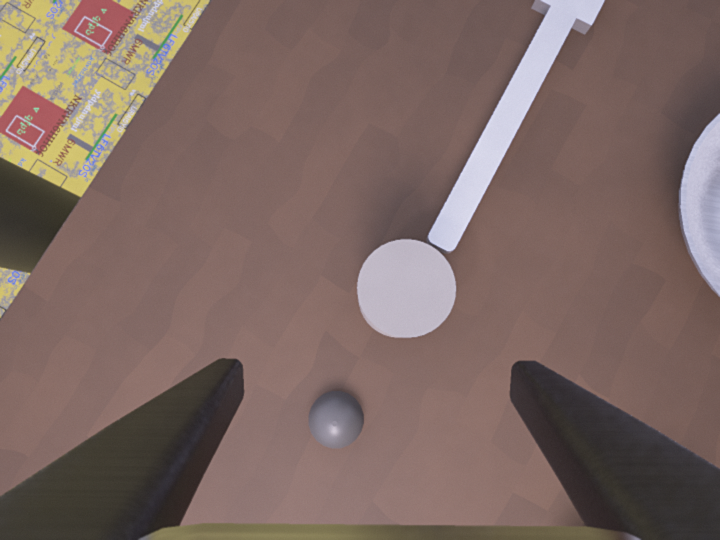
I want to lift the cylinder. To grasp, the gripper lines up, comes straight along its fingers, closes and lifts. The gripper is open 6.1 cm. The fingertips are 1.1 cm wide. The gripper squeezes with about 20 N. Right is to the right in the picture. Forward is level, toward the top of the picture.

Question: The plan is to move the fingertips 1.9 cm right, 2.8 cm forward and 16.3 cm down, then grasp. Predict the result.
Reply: It's held firmly, and lifts cleanly.

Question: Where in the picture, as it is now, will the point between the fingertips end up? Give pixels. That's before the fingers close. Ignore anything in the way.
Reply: (404, 303)
